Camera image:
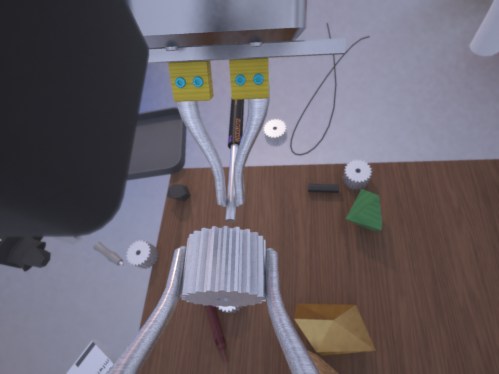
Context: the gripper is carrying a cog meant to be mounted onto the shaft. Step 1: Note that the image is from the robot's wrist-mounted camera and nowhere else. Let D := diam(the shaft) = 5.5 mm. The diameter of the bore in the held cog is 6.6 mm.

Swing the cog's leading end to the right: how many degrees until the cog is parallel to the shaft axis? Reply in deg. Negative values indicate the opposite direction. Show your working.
Leading end at [226, 241]
20 mm back along its center line: [224, 290]
If it were straight, that would be at [223, 290]
The difference has a component of 0.5 px to the right
At about 2.61 px/mm, that's 0.5 / 2.61 = 0.2 mm
Its back end leans asin(0.2 / 20) = 1° that way, so its leading end points to the left
Answer: +1
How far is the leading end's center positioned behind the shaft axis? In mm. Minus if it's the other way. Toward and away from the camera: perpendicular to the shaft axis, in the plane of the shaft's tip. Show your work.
Leading end at [226, 241], shaft at [230, 220]
Gap along the axis ≈ 22.5 mm
Pushed straight on, it lands at [229, 195]
Its miss has a component of 25.7 px toward the viewer
Scale that way ≈ 0.9 px/mm
Offset = 25.7 / 0.9 = 28.6 mm
Answer: -28.6
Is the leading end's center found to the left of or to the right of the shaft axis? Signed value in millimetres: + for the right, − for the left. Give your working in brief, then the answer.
Leading end at [226, 241], shaft at [230, 220]
Gap along the axis ≈ 22.5 mm
Pushed straight on, it lands at [229, 195]
Its miss has a component of 2.1 px to the left
Scale that way ≈ 2.0 px/mm
Offset = 2.1 / 2.0 = 1.0 mm
Answer: -1.0
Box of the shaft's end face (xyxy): [225, 218, 235, 223]
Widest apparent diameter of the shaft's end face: 10 px
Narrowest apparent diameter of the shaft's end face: 4 px
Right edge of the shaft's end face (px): [235, 221]
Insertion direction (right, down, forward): [0.02, -0.85, 0.52]
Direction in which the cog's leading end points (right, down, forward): [0.01, -0.85, 0.52]
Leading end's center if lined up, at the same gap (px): [228, 261]
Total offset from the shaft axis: 28.6 mm
